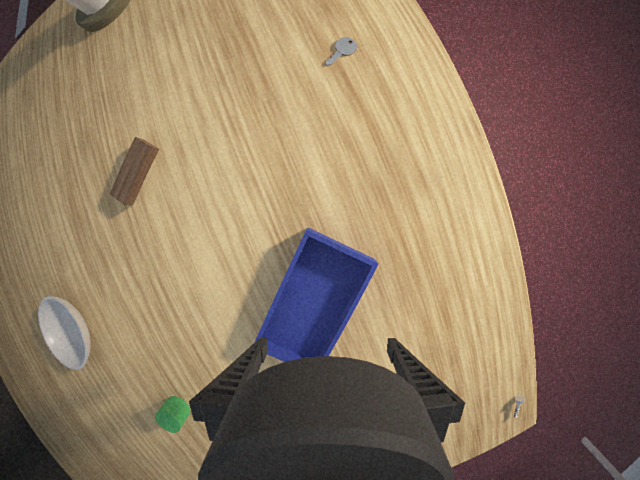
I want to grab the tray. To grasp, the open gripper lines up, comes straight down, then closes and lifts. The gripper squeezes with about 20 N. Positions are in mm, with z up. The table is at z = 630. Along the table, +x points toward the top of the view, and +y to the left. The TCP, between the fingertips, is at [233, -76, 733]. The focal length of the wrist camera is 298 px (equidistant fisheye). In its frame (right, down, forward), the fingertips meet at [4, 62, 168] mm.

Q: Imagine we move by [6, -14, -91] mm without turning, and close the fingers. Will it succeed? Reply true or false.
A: true

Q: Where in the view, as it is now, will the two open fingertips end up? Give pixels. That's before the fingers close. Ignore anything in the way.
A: [302, 290] and [383, 289]

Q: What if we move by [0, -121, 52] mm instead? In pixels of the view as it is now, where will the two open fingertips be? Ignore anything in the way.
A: [503, 384] and [593, 359]

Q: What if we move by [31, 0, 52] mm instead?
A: [239, 335] and [415, 336]
